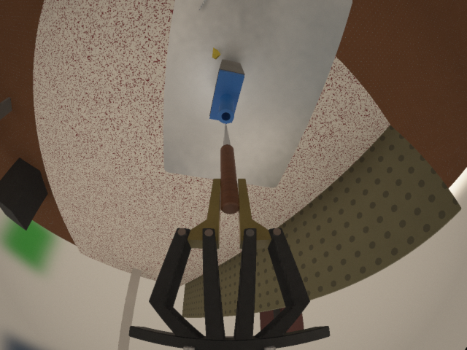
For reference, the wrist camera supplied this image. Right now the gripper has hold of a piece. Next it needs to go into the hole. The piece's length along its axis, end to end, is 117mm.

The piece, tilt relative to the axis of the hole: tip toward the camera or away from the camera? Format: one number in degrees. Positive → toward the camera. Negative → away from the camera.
-1.5
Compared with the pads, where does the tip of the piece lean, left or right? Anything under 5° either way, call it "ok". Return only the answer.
ok
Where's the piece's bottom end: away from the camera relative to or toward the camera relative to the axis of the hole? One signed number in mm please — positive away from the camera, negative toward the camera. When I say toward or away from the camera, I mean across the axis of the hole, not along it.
6
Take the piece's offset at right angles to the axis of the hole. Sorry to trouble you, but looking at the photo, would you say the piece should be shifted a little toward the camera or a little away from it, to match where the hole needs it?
toward
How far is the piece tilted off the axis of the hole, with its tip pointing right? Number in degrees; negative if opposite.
-2.2
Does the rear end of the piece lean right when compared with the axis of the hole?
Yes
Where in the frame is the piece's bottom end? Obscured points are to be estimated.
[225, 124]
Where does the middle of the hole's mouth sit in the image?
[225, 116]
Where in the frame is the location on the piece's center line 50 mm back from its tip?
[227, 148]
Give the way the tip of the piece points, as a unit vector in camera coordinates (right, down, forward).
[-0.04, -0.64, 0.77]
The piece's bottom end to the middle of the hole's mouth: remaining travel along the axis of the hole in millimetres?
Unclear from this far: probably 2 to 25 mm. A closer look would help.
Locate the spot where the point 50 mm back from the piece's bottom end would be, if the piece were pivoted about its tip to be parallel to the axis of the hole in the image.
[224, 150]
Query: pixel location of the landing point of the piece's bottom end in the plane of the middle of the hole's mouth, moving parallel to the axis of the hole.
[225, 121]
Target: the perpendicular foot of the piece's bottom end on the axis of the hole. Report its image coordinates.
[225, 119]
